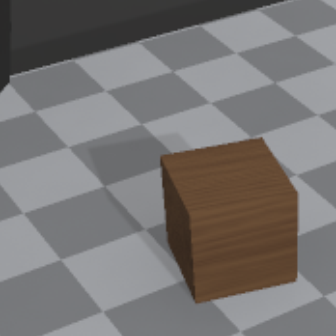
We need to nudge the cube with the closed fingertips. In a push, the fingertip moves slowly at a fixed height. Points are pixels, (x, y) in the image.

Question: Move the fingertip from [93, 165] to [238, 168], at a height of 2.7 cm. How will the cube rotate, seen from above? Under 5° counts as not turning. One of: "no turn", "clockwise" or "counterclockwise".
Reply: clockwise
